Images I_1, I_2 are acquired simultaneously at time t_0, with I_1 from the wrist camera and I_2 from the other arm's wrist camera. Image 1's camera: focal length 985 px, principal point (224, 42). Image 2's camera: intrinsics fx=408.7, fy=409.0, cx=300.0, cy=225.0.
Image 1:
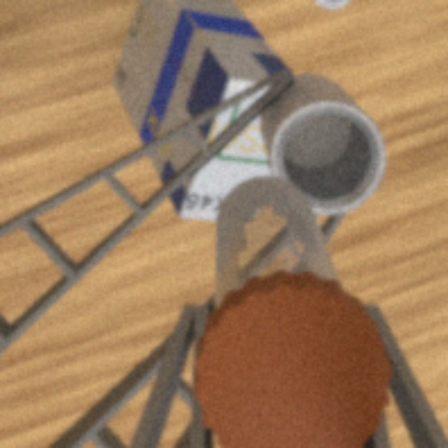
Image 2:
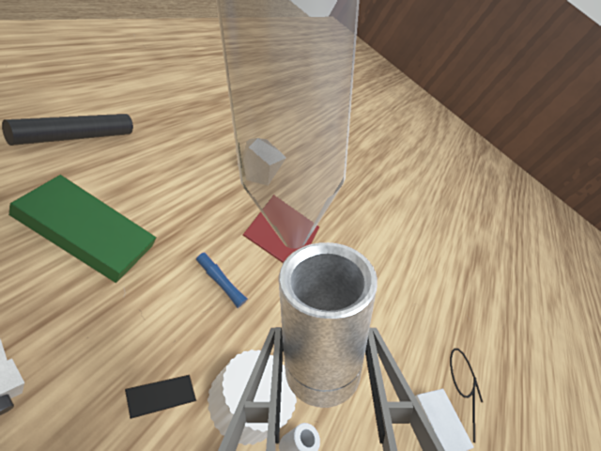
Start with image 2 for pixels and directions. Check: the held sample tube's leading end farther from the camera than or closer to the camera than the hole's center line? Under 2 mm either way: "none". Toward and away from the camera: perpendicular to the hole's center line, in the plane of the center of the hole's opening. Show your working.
Image 2: leading end at (294, 240), hole at (327, 276)
Image 1: leading end at (261, 202), hole at (327, 158)
Let g be the gap along the axis, d the offset away from image 2's camera, and s the offset to the right in image 2
s ≈ -7.2 mm
In image 2 it looks 6.2 mm out along the axis: 0.65 g + 0.76 d + 0.04 s = 6.2
In image 1 it looks -14.8 mm across the axis (right is positive): 0.98 d + 0.19 s = -14.8
Solving: g = 26.0 mm, d = -13.7 mm
Answer: closer
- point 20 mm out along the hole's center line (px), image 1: (339, 179)
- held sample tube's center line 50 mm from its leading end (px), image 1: (277, 293)
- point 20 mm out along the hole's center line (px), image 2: (330, 216)
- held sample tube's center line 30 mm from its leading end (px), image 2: (290, 84)
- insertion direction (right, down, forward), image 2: [0.01, 0.74, 0.67]
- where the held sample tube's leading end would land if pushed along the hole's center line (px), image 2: (296, 320)
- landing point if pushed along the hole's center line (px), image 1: (256, 172)

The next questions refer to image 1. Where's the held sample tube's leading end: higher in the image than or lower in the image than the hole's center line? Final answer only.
lower

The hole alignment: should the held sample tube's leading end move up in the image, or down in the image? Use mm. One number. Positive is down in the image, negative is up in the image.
-3.2

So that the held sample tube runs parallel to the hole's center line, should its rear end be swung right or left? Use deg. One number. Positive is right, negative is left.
0
